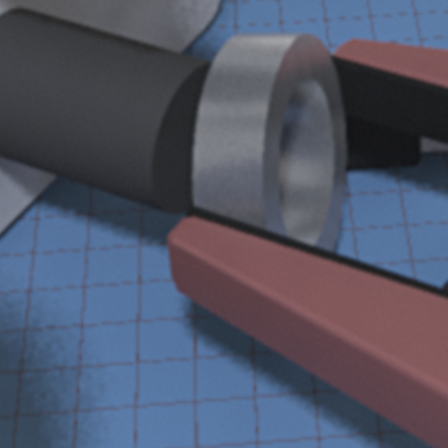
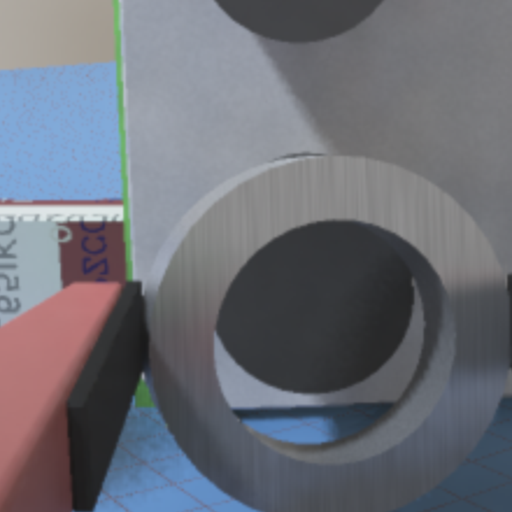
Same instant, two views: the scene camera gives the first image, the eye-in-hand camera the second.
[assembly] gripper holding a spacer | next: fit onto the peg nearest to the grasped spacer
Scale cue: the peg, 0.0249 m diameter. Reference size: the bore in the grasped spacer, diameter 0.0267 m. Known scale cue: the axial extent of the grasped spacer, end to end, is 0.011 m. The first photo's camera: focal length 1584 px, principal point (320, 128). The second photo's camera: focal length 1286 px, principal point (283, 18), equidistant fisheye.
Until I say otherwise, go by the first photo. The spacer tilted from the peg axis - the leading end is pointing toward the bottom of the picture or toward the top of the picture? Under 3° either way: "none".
Down
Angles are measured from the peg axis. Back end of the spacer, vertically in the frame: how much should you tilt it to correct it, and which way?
14.8°, down
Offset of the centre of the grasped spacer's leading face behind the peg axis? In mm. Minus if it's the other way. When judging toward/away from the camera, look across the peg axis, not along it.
+1.2
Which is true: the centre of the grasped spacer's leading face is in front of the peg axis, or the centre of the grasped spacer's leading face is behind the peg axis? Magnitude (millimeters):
Behind, 1.2 mm
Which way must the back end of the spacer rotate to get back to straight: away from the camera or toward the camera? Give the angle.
Toward the camera, 3.4°
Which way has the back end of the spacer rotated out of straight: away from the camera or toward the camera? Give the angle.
Away from the camera, 3.4°
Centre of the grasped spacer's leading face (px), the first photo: (241, 162)
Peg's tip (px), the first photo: (194, 139)
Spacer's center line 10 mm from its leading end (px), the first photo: (302, 163)
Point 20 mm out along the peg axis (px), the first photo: (306, 174)
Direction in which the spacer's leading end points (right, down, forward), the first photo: [-0.95, -0.02, 0.31]
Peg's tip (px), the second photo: (311, 297)
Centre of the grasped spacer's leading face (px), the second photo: (313, 330)
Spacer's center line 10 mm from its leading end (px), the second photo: (335, 342)
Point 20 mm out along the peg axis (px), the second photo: (315, 345)
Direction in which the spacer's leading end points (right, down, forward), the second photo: [-0.21, 0.11, 0.97]
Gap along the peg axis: 8.5 mm
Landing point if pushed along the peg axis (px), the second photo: (312, 311)
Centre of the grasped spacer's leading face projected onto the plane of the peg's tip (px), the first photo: (195, 147)
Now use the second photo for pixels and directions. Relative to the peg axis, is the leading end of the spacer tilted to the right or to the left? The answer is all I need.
Left
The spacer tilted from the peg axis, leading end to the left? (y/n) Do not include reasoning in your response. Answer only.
Yes
